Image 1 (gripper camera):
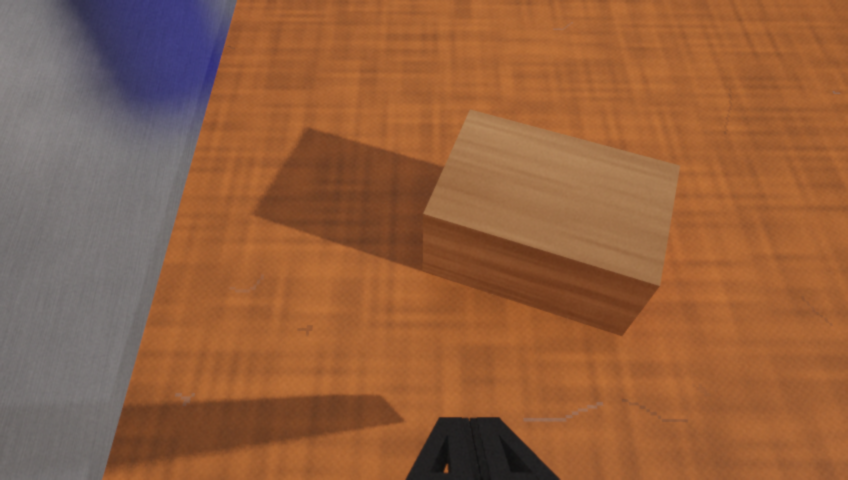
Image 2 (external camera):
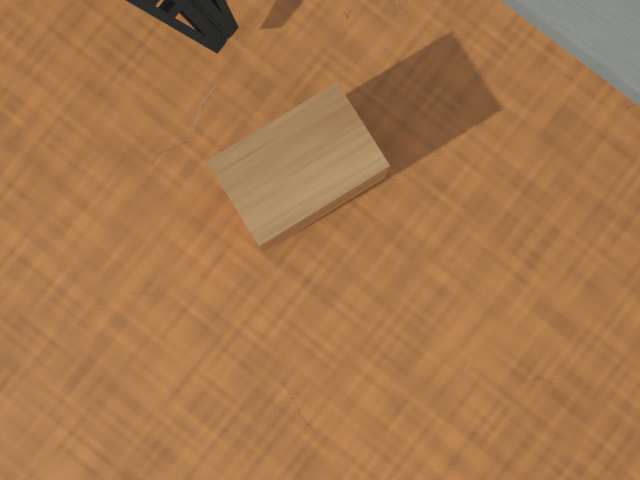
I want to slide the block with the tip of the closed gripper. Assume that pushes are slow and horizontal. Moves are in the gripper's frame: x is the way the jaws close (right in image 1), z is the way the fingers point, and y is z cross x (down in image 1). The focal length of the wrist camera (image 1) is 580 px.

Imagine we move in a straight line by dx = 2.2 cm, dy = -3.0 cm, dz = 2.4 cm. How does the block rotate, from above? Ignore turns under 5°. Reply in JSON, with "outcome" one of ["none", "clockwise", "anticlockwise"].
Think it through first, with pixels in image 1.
The push goes from [468, 429] to [553, 263].
In image 1, it goes mostly up.
The center of mass is at [545, 221].
The push's line passes right of the center of mass.
Pushing up, right of the center of mass, turns it counterclockwise.
Answer: {"outcome": "anticlockwise"}

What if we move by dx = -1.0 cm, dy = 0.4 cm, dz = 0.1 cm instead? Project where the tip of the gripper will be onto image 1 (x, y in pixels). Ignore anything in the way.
[419, 448]

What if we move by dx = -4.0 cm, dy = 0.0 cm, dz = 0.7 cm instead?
[278, 414]
